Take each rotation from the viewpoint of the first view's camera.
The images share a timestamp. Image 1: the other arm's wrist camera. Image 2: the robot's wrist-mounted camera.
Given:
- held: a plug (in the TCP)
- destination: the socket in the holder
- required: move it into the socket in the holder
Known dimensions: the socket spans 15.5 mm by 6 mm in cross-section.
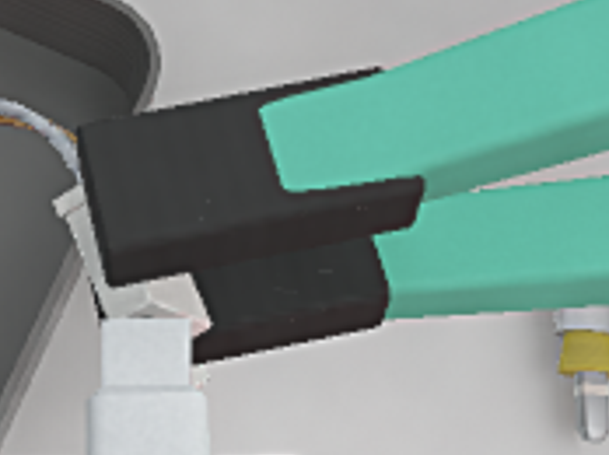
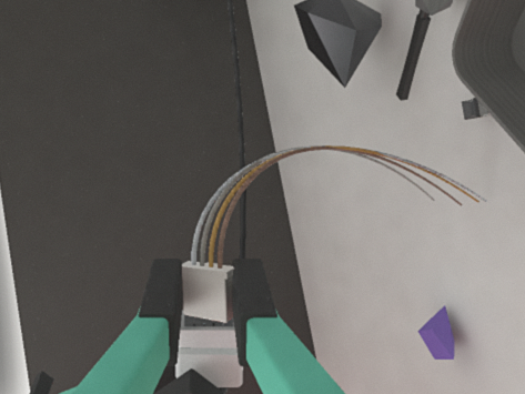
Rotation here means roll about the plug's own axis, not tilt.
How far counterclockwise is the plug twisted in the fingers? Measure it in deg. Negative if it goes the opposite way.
30
